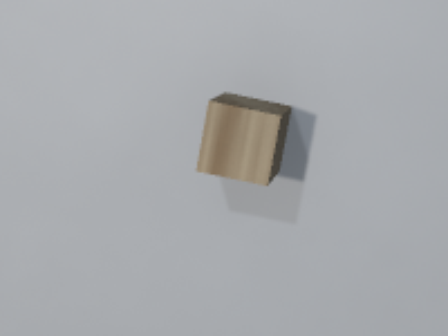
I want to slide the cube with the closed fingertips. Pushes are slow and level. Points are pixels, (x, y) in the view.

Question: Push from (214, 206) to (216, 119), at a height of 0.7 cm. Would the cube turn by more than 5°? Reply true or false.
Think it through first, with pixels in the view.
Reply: In the view, it goes mostly up.
The center of mass is at (245, 137).
The push's line passes left of the center of mass.
Pushing up, left of the center of mass, turns it clockwise.
Answer: true
